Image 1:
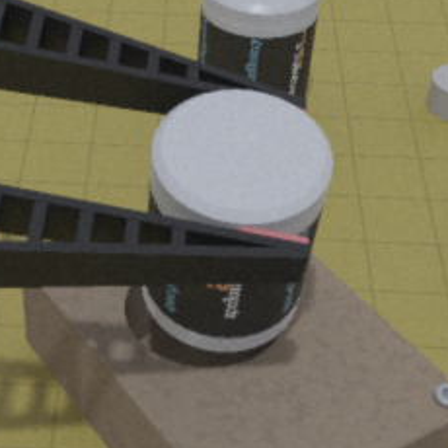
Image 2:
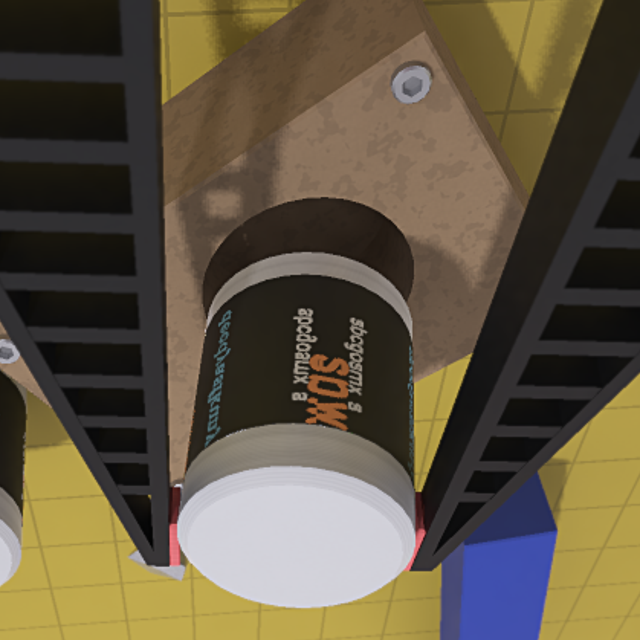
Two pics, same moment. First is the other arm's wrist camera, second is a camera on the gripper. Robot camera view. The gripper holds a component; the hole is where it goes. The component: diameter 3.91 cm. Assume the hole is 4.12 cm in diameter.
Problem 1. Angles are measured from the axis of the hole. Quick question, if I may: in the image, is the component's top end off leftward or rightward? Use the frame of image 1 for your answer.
It is off 2° rightward.

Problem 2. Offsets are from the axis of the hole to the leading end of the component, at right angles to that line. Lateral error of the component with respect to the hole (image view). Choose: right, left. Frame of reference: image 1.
Right

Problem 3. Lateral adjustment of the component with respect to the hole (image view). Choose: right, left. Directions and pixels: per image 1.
Left

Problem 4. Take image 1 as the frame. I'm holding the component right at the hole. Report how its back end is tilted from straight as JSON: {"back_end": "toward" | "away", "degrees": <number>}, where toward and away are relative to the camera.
{"back_end": "toward", "degrees": 10}

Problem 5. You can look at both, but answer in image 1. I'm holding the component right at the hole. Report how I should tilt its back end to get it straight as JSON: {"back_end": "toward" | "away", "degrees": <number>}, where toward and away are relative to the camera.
{"back_end": "away", "degrees": 10}

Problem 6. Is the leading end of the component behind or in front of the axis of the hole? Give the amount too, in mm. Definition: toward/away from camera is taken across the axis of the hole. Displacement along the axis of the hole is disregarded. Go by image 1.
0.3 mm in front
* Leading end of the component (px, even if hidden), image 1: (219, 290)
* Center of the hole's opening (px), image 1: (204, 308)
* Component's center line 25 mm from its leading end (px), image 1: (229, 228)
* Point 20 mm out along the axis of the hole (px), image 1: (209, 249)
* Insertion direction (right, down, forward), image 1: [0.00, 0.72, 0.69]
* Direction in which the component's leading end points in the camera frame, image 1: [-0.01, 0.59, 0.81]
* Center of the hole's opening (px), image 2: (308, 289)
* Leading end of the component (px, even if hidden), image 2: (309, 326)
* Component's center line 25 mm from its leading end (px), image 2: (302, 425)
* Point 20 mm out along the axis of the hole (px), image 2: (323, 361)
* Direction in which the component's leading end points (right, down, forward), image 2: [0.09, -0.82, 0.57]
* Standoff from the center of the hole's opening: 6.9 mm
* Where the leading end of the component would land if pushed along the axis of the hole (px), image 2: (304, 302)
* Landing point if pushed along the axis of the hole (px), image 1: (217, 310)
